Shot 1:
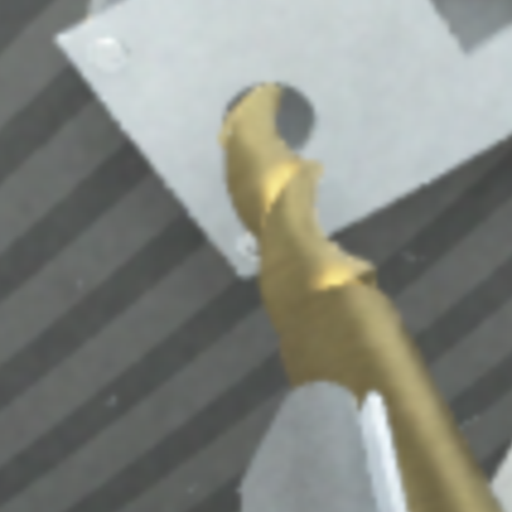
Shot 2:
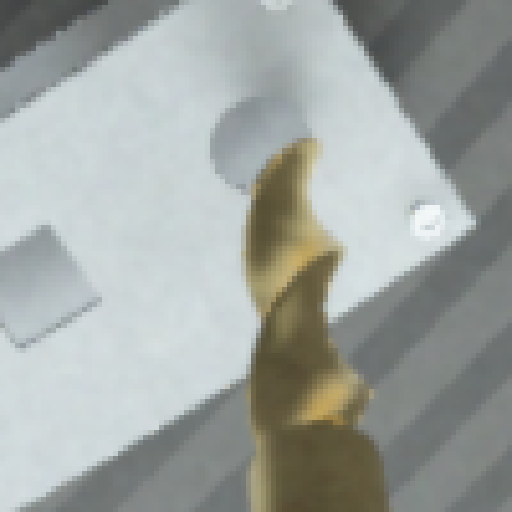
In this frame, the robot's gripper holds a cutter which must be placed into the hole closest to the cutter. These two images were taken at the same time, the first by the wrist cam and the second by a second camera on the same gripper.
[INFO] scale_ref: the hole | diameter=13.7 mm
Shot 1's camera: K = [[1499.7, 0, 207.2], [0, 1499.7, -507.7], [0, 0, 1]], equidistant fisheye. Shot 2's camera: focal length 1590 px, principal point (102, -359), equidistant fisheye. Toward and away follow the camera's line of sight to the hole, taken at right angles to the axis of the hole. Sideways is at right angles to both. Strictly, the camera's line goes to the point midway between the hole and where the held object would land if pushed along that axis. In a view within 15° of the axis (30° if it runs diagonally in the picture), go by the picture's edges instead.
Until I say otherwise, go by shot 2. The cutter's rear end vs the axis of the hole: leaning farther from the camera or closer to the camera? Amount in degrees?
5° farther
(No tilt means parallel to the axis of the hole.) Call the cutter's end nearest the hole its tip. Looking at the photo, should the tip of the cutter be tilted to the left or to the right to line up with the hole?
To the left.
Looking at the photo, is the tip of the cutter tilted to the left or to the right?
To the right.
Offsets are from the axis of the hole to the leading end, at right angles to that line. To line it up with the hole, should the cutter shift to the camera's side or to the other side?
the camera's side
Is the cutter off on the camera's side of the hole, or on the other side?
the other side
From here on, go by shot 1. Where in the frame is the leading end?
(249, 116)
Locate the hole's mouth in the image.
(269, 122)
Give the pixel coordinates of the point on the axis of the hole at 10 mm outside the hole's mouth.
(271, 156)
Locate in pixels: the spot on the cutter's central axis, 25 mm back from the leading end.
(275, 180)
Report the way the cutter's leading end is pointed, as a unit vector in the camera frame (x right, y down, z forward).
[-0.11, 0.07, 0.99]
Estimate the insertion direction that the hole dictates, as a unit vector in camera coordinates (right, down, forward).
[0.01, -0.09, 1.00]
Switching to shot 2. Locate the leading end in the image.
(286, 171)
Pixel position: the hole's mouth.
(260, 145)
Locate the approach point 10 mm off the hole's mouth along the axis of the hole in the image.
(271, 164)
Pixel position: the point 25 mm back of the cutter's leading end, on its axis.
(295, 259)
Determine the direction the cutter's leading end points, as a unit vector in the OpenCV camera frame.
[0.06, -0.11, 0.99]
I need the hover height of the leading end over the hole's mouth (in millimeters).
3.3
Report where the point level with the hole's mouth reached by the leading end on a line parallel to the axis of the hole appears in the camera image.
(282, 164)
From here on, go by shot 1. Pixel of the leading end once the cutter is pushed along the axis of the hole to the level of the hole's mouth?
(249, 105)
